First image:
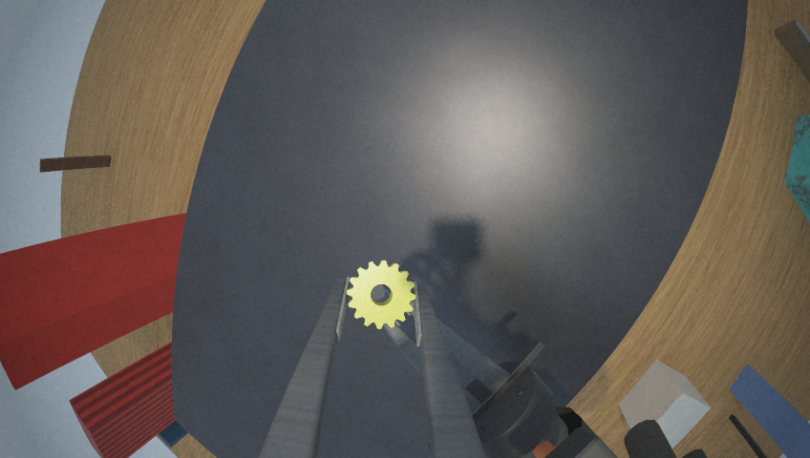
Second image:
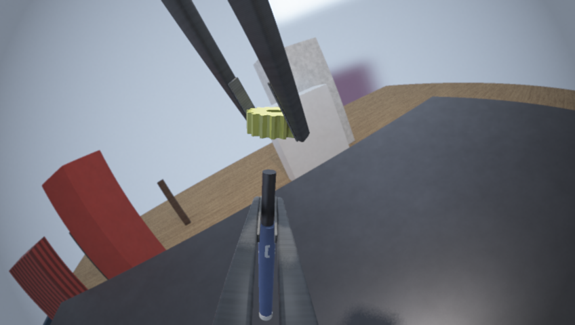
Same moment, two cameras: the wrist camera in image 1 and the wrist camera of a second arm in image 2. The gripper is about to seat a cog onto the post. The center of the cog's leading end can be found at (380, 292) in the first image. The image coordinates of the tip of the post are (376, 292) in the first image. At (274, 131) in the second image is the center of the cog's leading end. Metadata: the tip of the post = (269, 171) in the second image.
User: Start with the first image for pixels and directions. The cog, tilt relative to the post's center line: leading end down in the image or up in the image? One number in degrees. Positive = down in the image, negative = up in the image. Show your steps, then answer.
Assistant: Leading end at (380, 292)
10 mm back along its center line: (381, 294)
If it were straight, that would be at (380, 292)
The difference has a component of 2.0 px down in the image
At about 2.53 px/mm, that's 2.0 / 2.53 = 0.8 mm
Its rear end leans asin(0.8 / 10) = 5° that way, so its leading end points up in the image
So: -5
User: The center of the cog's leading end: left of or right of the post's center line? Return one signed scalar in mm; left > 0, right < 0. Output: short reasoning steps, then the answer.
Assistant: Leading end at (380, 292), post at (376, 292)
Gap along the axis ≈ 21.7 mm
Pushed straight on, it lands at (380, 292)
Its miss has a component of 4.0 px right
Scale that way ≈ 2.03 px/mm
Offset = 4.0 / 2.03 = 2.0 mm
So: -2.0
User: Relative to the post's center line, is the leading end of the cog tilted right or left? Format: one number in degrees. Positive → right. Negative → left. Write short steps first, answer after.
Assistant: Leading end at (380, 292)
10 mm back along its center line: (381, 294)
If it were straight, that would be at (380, 292)
The difference has a component of 1.1 px right
At about 2.55 px/mm, that's 1.1 / 2.55 = 0.4 mm
Its rear end leans asin(0.4 / 10) = 2° that way, so its leading end points left
So: -2
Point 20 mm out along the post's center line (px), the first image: (375, 292)
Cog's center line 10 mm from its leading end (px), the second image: (274, 111)
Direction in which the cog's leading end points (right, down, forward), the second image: [-0.05, 0.92, 0.38]
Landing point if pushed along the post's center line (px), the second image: (272, 172)
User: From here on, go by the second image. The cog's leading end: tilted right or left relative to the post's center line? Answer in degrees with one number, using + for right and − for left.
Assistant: 1
